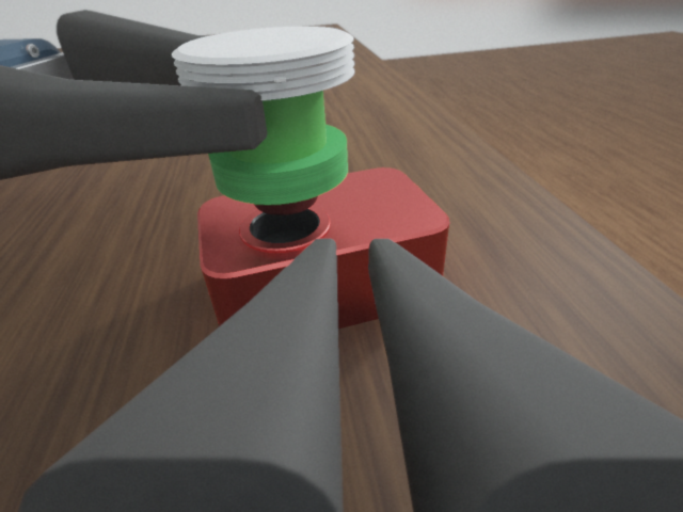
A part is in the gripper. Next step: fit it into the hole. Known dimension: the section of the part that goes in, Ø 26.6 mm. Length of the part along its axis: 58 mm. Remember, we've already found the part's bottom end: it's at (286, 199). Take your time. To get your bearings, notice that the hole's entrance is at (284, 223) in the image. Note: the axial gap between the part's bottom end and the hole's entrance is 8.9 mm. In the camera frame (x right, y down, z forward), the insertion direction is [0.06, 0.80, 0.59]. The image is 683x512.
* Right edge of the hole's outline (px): (317, 218)
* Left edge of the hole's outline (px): (251, 227)
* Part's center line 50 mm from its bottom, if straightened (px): (267, 66)
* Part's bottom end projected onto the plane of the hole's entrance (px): (288, 218)
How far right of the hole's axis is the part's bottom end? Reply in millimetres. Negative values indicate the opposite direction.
2
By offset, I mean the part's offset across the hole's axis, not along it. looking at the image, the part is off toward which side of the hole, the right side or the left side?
the right side
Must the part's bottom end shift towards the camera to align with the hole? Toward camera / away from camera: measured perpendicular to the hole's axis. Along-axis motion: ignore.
Yes
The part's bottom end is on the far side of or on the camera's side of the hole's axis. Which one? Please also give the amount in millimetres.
Far side, 3 mm
